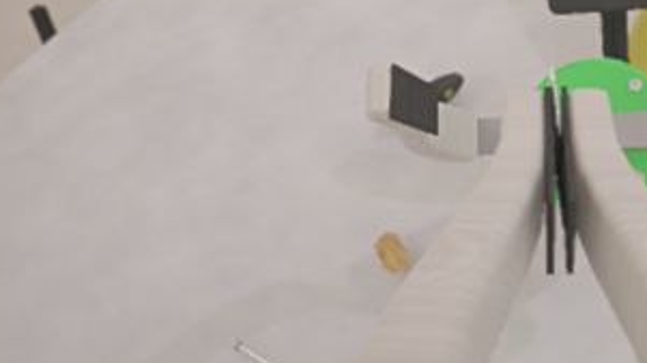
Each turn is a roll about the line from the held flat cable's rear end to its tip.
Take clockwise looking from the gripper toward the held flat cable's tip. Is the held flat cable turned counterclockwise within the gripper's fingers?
Yes
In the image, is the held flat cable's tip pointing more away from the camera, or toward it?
Away
